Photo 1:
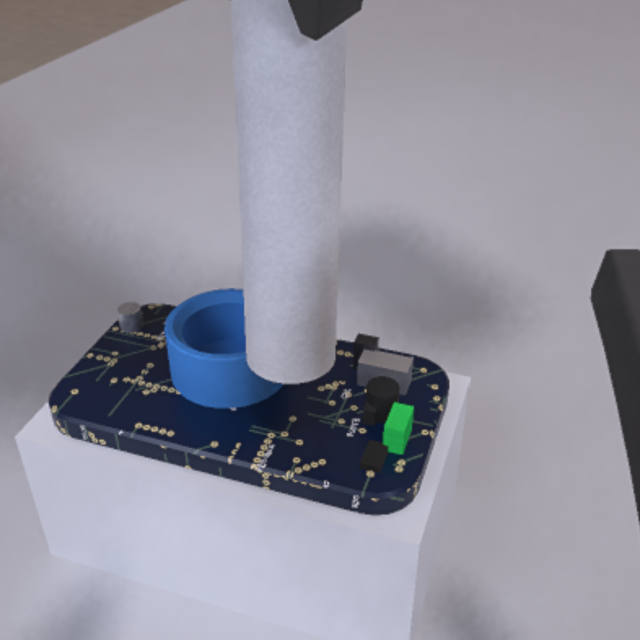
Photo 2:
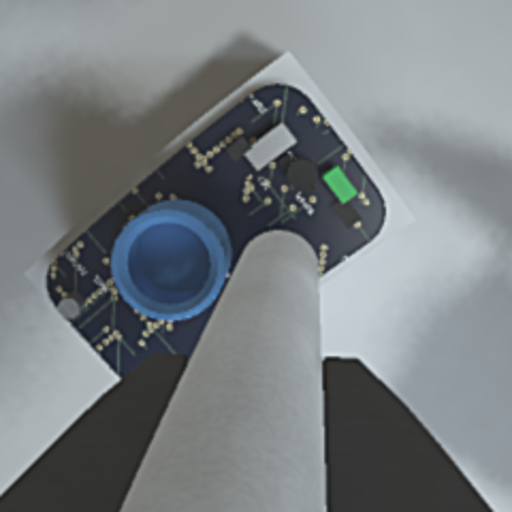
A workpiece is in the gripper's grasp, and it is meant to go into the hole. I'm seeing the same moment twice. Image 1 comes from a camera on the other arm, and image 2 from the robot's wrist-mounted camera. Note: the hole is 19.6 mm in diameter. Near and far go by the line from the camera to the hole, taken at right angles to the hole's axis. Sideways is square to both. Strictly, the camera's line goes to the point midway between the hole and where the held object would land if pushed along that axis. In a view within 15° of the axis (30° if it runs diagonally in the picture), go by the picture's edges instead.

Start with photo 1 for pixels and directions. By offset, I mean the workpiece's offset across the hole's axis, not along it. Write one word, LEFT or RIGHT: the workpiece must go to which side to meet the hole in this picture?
LEFT
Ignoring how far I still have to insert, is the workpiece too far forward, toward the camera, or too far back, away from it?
It's too far forward.
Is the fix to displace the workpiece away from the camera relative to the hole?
Yes
